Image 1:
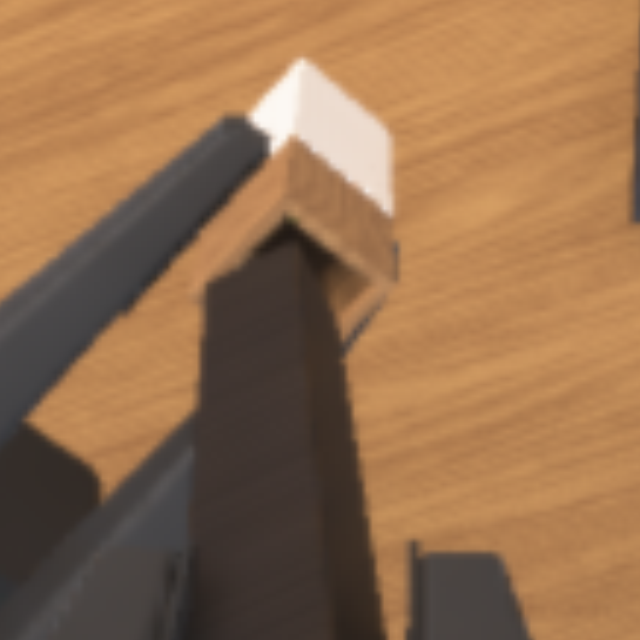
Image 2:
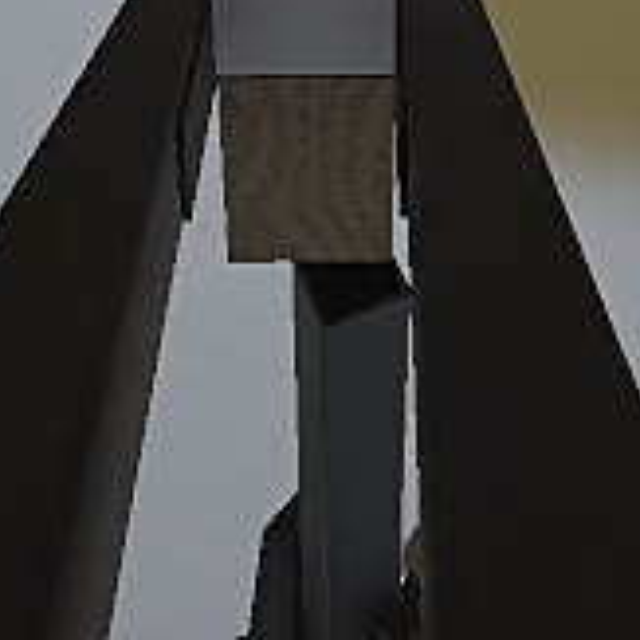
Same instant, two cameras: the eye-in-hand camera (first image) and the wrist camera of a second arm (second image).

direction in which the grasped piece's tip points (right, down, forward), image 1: [-0.13, -0.28, 0.95]
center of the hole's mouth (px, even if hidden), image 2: (314, 197)
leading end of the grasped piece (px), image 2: (349, 271)
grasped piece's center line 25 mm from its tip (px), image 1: (276, 408)
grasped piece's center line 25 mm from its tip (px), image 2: (349, 417)
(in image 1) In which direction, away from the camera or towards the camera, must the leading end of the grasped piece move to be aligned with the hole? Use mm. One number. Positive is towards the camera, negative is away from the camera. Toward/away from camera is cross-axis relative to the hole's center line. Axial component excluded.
-3.3
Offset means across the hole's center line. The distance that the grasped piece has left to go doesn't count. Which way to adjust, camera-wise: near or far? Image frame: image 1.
Far.
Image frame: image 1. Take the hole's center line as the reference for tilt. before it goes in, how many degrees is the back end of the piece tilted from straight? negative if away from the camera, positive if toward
+3.9°
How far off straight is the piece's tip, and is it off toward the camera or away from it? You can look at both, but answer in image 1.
3.9°, away from the camera
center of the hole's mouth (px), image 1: (292, 291)
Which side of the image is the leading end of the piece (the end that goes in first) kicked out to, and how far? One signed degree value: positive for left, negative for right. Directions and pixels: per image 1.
3.4°
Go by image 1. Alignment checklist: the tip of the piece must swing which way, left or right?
right
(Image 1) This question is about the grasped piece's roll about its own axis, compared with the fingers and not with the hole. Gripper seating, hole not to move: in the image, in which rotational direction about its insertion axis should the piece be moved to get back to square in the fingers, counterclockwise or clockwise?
Clockwise
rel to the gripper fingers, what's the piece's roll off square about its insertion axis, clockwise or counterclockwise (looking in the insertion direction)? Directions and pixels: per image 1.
counterclockwise
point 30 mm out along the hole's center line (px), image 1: (278, 425)
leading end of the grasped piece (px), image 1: (272, 305)
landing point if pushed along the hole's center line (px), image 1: (278, 260)
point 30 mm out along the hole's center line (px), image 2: (320, 409)
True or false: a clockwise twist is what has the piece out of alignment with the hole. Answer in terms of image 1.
True
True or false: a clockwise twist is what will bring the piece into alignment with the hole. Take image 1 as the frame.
False
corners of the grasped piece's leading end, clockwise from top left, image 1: (201, 285), (295, 239), (341, 326), (249, 370)
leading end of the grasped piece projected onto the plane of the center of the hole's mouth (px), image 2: (348, 184)
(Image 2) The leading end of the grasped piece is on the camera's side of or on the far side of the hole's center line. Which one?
far side
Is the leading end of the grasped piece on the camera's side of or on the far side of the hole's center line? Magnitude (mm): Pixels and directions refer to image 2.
1.5 mm to the far side
